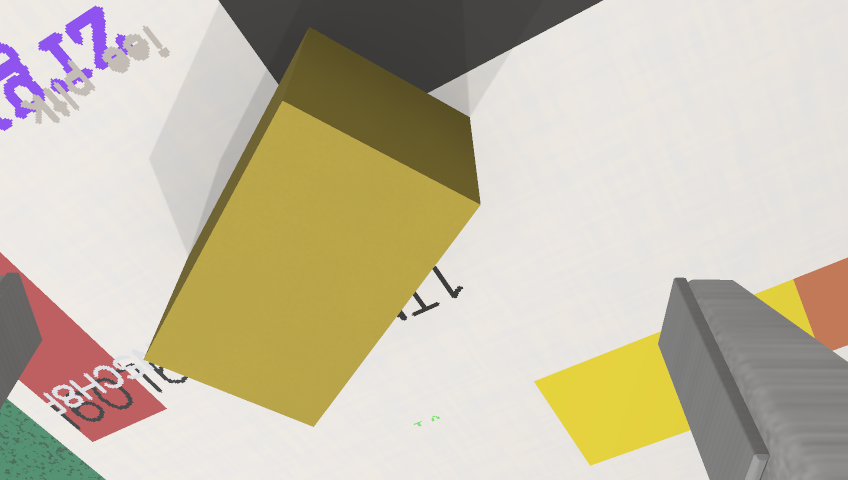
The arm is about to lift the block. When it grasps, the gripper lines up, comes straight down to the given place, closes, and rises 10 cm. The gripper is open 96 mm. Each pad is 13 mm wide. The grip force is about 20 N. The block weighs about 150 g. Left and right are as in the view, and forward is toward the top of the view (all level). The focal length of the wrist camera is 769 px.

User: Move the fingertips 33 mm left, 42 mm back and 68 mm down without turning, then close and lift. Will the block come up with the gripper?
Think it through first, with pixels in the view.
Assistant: Open fingertips: [62, 266] and [438, 269]
Their height above the table: 25 mm
Way in: clear.
The fingers overlap it by 19 mm from their tips.
Width at the pads: 57 mm
Once gripped, the pads press on it about 20° from head-on.
Weight: about 150 g
Center of mass: [311, 234], 10 mm horizontally from the middle of where it's gripped
The pads can hold that.
Answer: Yes

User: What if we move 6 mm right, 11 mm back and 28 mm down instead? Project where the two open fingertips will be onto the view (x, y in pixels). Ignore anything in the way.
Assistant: [143, 258] and [648, 262]

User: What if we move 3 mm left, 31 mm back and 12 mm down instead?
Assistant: [87, 398] and [600, 401]

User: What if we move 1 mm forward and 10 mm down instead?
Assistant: [57, 258] and [649, 263]

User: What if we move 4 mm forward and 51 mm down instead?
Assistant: [132, 134] and [602, 138]

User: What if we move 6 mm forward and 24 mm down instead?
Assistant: [80, 190] and [634, 195]

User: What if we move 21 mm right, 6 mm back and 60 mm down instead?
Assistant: [249, 157] and [684, 161]
